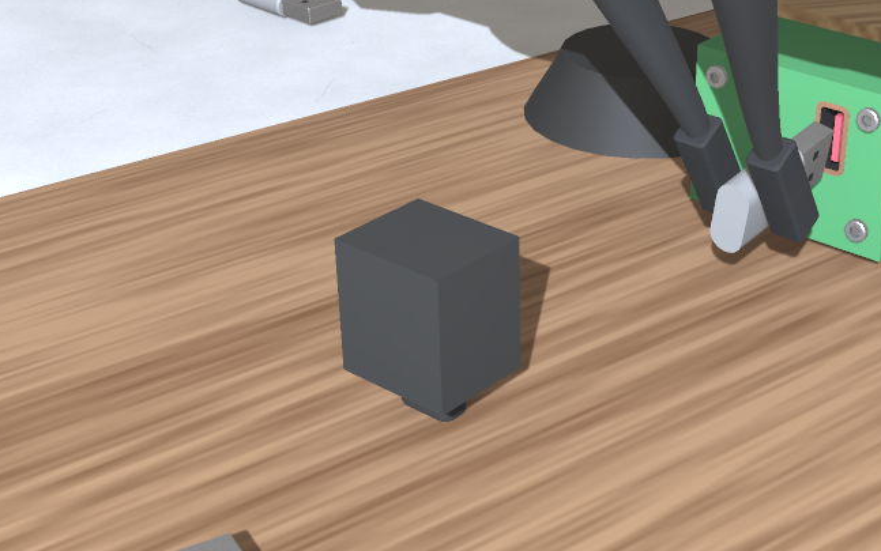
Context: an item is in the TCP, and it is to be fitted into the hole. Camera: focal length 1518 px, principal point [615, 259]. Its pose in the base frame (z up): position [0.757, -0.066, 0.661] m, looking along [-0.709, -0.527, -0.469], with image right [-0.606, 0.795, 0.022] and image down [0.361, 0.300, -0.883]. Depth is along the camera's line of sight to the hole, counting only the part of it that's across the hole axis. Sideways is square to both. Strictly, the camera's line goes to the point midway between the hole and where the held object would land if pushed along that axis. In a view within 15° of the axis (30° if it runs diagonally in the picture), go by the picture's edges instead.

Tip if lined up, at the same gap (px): [822, 143]

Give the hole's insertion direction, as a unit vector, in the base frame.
[-1.00, 0.00, 0.00]
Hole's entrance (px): [830, 139]
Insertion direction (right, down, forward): [0.61, -0.36, 0.71]

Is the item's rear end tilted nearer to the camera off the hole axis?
No

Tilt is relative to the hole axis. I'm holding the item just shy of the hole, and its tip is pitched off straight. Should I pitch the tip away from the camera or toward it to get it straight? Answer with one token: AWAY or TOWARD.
AWAY
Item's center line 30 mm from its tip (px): [733, 215]
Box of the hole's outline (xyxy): [816, 105, 844, 171]

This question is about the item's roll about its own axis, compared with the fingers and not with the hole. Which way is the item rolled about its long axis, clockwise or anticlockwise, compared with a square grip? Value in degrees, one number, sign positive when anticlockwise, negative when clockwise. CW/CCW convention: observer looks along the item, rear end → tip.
-11

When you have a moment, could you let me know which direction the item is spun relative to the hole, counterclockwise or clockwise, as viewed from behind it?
Clockwise

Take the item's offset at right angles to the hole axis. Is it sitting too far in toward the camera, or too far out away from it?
Too far out away from it

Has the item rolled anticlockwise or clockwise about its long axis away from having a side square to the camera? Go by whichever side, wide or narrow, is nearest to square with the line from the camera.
Anticlockwise

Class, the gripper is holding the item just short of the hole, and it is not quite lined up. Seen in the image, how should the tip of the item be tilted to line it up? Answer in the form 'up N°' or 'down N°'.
down 4°

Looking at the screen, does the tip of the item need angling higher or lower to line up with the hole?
Lower

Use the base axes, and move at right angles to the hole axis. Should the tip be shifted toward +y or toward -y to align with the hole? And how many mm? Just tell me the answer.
+y, 0.7 mm
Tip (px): [818, 149]
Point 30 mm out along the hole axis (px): [747, 188]
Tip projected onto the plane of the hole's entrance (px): [826, 144]
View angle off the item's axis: 41°
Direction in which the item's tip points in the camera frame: [0.61, -0.45, 0.65]

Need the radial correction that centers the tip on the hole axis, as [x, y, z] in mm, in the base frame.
[0.0, 0.7, 1.4]

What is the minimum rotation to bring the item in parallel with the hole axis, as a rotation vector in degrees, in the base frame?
[0, -6, 0]
